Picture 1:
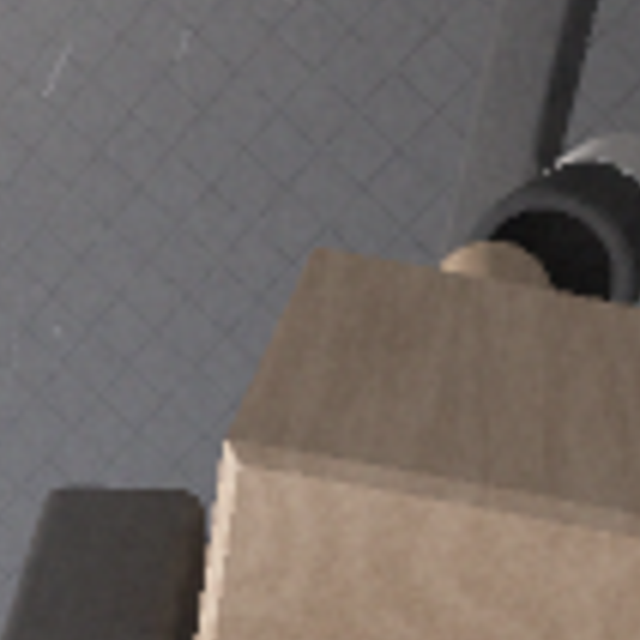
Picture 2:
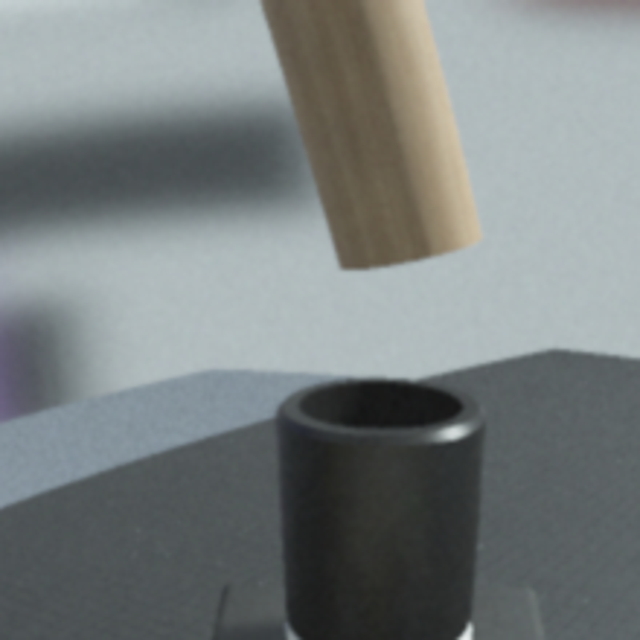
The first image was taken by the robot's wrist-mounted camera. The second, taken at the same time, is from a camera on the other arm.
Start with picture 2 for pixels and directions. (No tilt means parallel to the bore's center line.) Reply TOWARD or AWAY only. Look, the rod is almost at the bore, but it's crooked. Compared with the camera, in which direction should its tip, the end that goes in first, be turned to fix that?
TOWARD
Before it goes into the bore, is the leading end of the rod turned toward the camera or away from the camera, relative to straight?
away
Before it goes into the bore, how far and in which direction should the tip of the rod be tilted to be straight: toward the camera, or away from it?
2° toward the camera
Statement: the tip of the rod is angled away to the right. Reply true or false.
true
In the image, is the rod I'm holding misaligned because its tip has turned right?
Yes
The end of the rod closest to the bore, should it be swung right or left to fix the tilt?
It should be swung left.
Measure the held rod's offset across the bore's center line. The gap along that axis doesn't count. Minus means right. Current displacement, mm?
-1 mm
